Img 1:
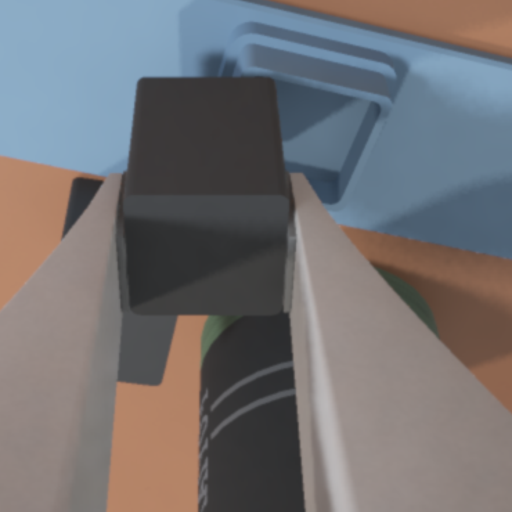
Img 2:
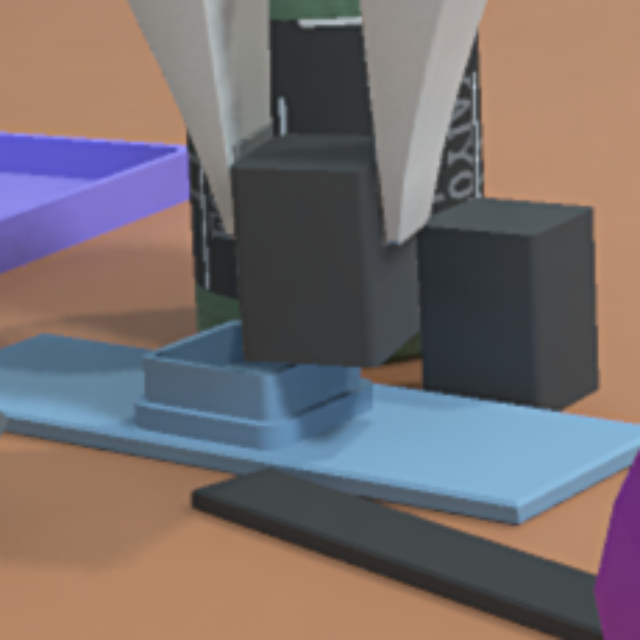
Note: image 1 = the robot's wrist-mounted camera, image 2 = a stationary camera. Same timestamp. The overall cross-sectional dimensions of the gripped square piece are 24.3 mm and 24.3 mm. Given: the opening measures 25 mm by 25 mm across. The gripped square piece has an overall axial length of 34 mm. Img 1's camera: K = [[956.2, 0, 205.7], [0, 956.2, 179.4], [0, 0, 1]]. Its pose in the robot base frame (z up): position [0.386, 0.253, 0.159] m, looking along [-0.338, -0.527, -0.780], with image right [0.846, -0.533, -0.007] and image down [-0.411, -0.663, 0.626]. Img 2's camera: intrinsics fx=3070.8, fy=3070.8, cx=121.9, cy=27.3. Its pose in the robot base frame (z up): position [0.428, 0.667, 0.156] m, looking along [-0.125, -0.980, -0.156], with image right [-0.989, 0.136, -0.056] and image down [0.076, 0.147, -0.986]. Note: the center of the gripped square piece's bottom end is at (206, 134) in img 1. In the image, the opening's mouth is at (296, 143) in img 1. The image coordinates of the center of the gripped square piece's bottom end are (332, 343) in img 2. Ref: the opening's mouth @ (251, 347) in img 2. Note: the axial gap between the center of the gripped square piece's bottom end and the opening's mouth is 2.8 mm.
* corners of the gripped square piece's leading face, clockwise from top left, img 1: (136, 76), (276, 76), (270, 188), (141, 188)
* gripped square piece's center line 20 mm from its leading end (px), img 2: (325, 229)
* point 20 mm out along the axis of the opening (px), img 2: (245, 235)
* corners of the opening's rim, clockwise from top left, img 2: (150, 355), (236, 322), (351, 339), (266, 374)
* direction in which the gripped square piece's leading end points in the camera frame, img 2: [0.08, 0.98, 0.19]
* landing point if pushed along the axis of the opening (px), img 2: (333, 359)
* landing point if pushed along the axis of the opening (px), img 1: (206, 126)
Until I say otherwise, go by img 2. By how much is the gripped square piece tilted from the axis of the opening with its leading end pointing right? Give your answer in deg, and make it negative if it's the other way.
1
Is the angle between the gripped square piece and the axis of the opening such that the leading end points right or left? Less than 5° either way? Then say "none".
none
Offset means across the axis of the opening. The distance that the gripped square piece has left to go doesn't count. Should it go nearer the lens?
No
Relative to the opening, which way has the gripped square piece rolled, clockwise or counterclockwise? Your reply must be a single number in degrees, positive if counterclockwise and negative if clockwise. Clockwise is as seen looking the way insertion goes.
15
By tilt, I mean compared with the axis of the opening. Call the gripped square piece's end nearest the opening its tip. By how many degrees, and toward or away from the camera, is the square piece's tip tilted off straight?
2 degrees, away from the camera.
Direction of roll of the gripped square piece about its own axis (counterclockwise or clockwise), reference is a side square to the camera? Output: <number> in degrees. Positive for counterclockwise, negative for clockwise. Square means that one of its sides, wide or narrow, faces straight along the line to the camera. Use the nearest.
-22
